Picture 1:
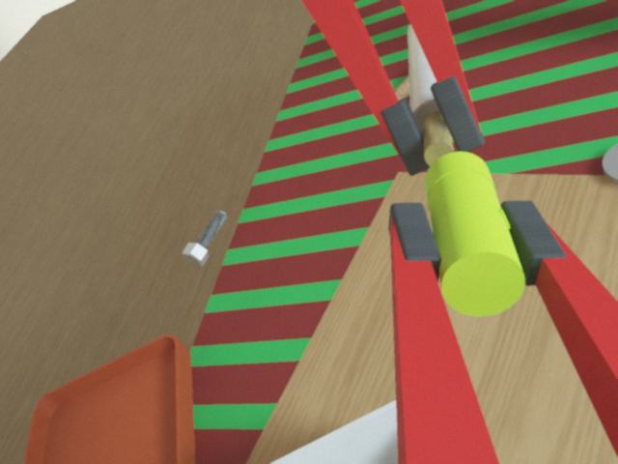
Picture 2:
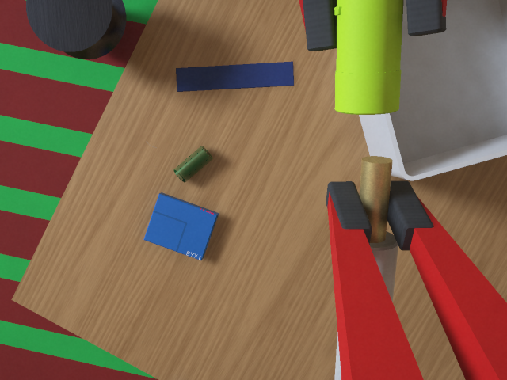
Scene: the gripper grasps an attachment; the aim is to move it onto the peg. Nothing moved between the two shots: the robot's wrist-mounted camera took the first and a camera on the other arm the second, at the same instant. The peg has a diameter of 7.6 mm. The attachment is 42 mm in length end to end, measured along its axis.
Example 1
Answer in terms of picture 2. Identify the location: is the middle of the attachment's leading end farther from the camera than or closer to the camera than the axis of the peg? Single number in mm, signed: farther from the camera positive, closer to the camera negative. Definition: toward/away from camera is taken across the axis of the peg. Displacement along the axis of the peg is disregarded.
1.4
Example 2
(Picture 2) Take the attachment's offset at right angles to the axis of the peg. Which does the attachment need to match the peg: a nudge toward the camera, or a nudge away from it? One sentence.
It needs a nudge toward the camera.
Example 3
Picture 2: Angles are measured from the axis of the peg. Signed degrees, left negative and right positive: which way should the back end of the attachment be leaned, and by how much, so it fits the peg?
+2°
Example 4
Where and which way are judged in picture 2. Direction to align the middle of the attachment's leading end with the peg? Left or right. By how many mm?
right, 3.5 mm
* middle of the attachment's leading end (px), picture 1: [456, 180]
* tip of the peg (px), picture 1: [439, 155]
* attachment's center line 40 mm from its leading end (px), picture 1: [481, 278]
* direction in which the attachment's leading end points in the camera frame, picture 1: [0.09, -0.54, 0.84]
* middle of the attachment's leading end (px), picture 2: [366, 109]
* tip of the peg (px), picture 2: [377, 159]
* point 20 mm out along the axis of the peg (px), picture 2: [383, 79]
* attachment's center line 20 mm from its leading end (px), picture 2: [369, 25]
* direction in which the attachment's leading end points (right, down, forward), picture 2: [0.04, 0.95, 0.31]
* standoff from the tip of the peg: 12.3 mm
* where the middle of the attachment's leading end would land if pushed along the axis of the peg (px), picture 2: [363, 157]
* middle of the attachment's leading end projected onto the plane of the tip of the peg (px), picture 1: [453, 158]
